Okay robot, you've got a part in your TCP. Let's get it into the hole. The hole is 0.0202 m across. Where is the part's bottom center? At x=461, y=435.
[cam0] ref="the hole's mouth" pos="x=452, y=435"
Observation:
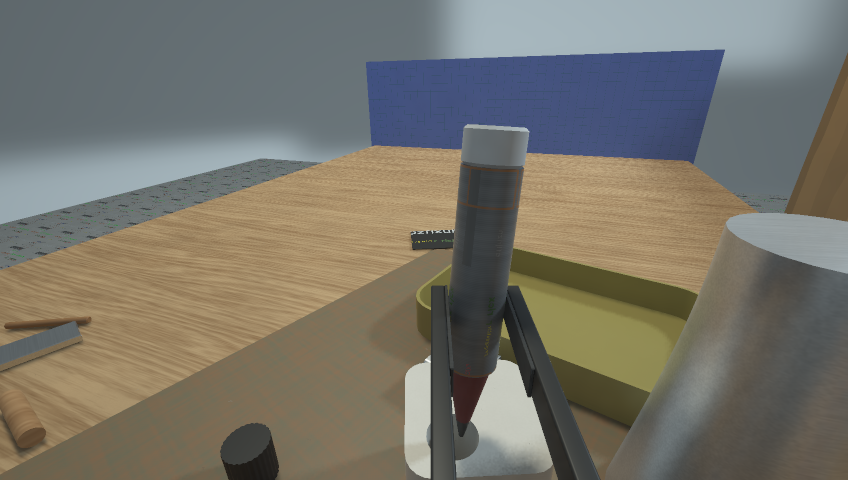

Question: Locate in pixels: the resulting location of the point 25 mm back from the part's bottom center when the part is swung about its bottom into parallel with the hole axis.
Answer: x=463, y=384

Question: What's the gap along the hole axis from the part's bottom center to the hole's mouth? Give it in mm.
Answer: 2 mm

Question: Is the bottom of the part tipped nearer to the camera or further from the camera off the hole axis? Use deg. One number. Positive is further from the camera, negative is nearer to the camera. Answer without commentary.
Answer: -6

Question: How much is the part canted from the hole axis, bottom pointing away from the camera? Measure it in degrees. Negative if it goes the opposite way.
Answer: -6

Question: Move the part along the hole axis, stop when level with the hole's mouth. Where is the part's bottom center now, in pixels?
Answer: x=461, y=438

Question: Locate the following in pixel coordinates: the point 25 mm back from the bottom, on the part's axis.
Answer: x=467, y=379

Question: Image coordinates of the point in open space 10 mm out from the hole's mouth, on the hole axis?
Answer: x=452, y=416

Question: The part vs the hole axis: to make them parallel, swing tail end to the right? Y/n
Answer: no

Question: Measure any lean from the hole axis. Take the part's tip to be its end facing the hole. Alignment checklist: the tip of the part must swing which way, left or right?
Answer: right
